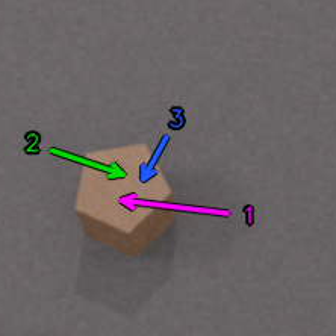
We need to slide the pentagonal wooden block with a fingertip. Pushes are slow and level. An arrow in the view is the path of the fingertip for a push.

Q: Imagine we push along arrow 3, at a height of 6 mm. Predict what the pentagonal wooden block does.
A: It slides along with almost no turn.
